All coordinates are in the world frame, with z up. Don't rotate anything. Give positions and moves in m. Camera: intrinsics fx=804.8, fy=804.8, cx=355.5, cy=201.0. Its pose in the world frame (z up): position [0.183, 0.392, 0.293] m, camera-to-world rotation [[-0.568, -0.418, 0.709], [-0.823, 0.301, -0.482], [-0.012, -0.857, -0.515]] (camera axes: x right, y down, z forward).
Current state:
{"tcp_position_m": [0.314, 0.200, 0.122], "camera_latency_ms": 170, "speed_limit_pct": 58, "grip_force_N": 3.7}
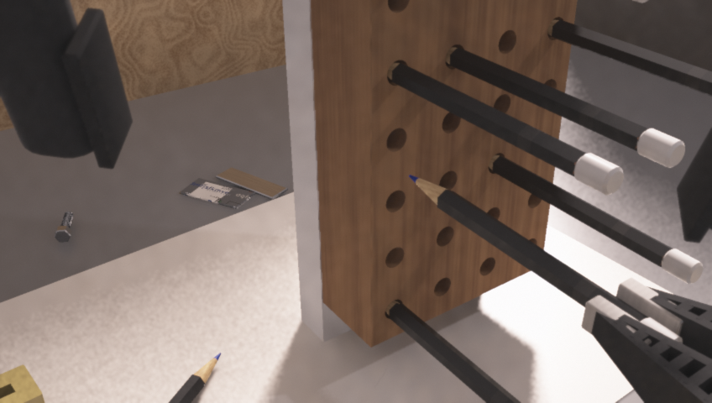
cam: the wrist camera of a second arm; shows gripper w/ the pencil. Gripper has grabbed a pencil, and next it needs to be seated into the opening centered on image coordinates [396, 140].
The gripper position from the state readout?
[0.314, 0.200, 0.122]
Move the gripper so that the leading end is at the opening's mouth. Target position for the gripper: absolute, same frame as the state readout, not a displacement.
[0.323, 0.200, 0.136]
